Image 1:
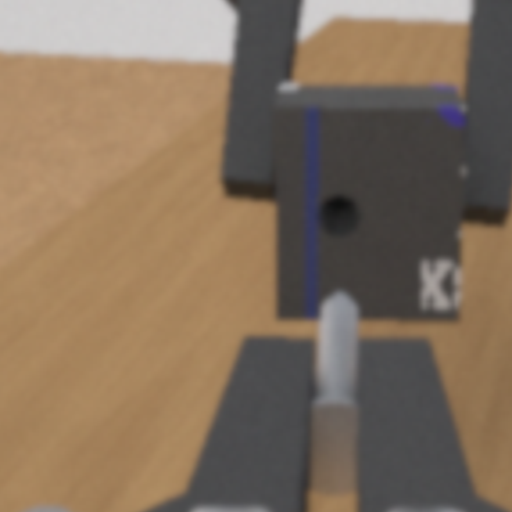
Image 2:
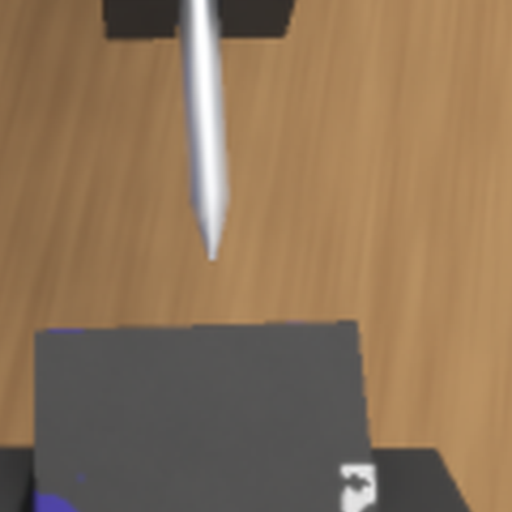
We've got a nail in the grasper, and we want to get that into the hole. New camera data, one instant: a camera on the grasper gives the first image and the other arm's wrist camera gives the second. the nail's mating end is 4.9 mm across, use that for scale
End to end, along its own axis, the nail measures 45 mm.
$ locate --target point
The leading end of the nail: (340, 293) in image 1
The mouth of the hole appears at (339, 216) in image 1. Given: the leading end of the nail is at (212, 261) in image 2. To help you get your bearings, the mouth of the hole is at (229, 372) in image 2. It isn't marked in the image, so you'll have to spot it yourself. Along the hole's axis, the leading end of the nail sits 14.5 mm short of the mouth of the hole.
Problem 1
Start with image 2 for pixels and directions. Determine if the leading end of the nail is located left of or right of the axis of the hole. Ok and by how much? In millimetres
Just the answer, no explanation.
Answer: Left, 1.1 mm

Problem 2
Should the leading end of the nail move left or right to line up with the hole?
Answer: Right

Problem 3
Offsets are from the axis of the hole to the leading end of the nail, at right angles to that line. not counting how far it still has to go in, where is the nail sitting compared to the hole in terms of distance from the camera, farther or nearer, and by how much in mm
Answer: farther, 7.0 mm

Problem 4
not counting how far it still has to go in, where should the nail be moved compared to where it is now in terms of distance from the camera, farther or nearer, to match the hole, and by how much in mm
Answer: nearer, 7.0 mm
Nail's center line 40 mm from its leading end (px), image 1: (334, 426)
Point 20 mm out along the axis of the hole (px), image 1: (337, 259)
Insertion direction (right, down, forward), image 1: [0.01, -0.20, 0.98]
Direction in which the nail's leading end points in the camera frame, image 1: [0.01, -0.20, 0.98]
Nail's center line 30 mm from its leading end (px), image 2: (198, 23)
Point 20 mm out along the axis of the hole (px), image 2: (218, 191)
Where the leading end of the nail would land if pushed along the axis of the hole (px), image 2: (219, 389)
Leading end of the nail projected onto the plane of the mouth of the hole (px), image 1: (341, 259)
